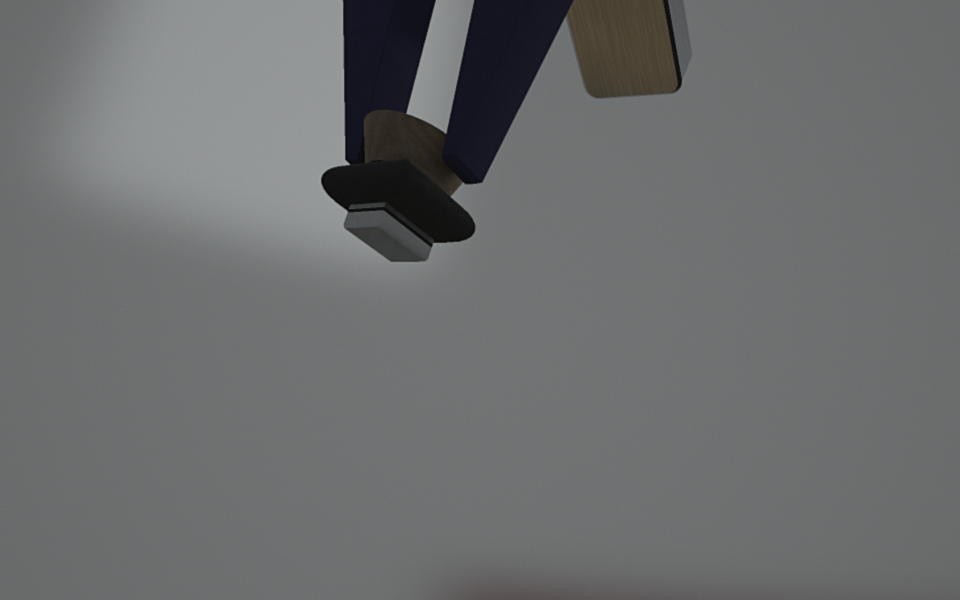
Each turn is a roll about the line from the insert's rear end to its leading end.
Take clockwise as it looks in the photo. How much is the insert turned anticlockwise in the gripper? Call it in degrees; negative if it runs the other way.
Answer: 10

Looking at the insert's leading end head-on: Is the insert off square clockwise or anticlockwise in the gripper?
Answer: Anticlockwise

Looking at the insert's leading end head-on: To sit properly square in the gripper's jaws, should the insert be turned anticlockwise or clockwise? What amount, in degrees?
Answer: Clockwise, 10 degrees

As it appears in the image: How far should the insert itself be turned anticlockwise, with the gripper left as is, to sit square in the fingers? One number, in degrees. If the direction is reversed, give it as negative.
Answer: -10
